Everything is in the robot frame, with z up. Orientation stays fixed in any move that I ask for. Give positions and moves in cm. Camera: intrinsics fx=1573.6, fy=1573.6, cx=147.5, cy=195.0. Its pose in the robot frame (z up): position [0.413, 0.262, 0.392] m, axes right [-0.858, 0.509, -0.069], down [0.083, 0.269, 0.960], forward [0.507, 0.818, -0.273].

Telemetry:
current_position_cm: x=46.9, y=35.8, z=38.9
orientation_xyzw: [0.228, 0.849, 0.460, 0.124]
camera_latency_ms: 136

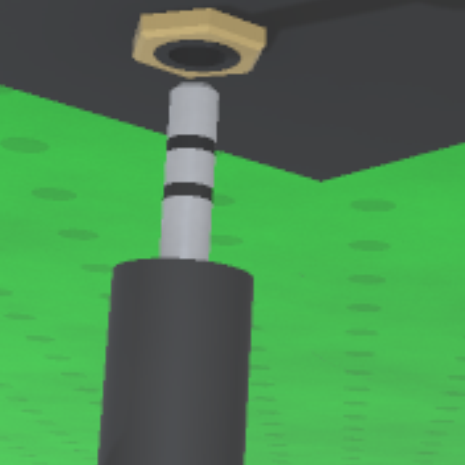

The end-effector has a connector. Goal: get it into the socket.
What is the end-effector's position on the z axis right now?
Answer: 38.9

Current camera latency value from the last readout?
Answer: 136 ms

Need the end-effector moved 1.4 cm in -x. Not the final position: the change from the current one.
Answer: x=-1.4, y=0.0, z=0.0

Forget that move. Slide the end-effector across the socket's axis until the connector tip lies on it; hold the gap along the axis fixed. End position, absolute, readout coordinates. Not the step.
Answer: x=46.9, y=35.8, z=38.9
